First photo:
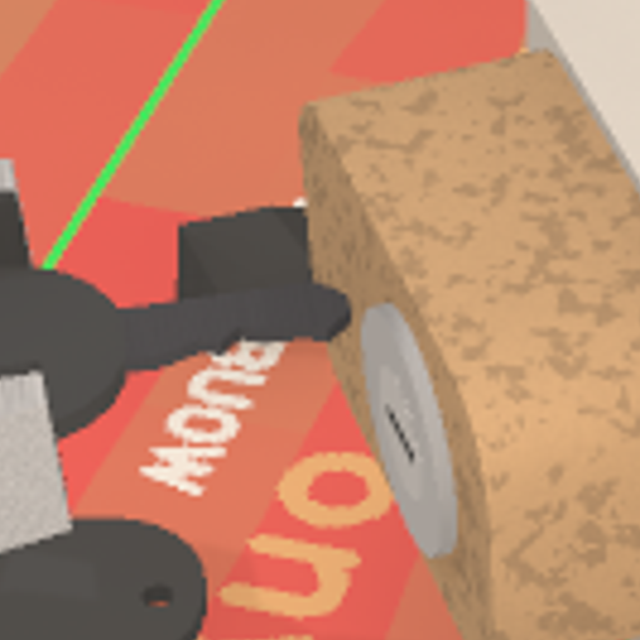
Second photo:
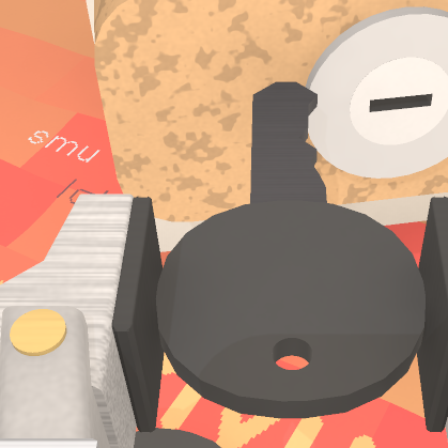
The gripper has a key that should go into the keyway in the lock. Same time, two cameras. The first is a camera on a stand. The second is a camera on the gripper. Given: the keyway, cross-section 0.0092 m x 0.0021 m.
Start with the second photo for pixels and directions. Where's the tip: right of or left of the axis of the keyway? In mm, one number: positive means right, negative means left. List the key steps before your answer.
Tip at [285, 87], keyway at [400, 102]
Gap along the axis ≈ 0.3 mm
Pushed straight in, it lands at [285, 86]
Its miss has a component of 102.7 px left
Scale that way ≈ 7.2 px/mm
Offset = 102.7 / 7.2 = 14.3 mm
So: -14.3

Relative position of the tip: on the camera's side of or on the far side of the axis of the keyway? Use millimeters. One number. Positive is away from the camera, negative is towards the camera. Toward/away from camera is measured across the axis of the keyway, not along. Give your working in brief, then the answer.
The second photo: tip at [285, 87], keyway at [400, 102]
The first photo: tip at [349, 308], keyway at [400, 433]
Let g be the gap along the axis, d the offset away from the second photo's camera, and s the offset to the right in the second photo
s ≈ -14.3 mm
In the second photo it looks -8.5 mm out along the axis: 0.63 g + 0.78 d + 0.07 s = -8.5
In the first photo it looks 2.1 mm out along the axis: 0.98 g + 0.07 d - 0.18 s = 2.1
Solving: g = 0.2 mm, d = -9.8 mm
So: -9.8

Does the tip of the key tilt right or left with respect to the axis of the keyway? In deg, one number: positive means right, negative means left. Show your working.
Tip at [285, 87]
50 mm back along its center line: [292, 386]
If it were straight, that would be at [368, 379]
The difference has a component of 72.1 px left
At about 10.23 px/mm, that's 72.1 / 10.23 = 7.0 mm
Its rear end leans asin(7.0 / 50) = 8° that way, so its tip points right
So: 8

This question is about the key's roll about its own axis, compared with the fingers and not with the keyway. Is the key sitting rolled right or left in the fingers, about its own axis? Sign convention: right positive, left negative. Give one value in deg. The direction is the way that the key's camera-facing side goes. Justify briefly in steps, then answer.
Across its tip, its midline runs from [276, 87] to [295, 87]
Square in the fingers, that would run from [276, 87] to [295, 87]
So it's rolled about 0°
So: 0
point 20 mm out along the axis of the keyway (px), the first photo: [222, 476]
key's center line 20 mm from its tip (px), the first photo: [168, 334]
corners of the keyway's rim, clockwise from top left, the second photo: [370, 99], [432, 93], [430, 105], [369, 112]
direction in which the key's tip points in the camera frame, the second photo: [-0.01, -0.73, 0.68]
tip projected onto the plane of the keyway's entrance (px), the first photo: [352, 308]

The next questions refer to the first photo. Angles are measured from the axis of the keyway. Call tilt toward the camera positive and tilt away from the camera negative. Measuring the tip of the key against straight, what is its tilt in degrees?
+7°

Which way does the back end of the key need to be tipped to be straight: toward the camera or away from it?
The back end needs to be tipped toward the camera.

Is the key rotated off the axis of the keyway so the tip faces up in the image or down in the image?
down
